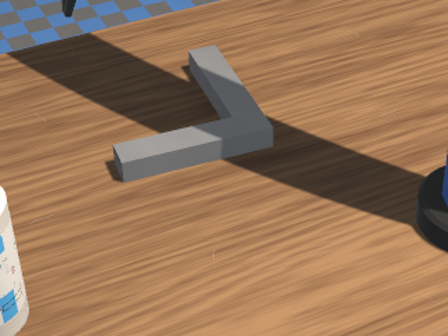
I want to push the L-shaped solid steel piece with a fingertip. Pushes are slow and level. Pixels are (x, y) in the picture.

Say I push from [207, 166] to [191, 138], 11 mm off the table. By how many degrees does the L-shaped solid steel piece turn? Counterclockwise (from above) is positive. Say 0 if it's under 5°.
-10
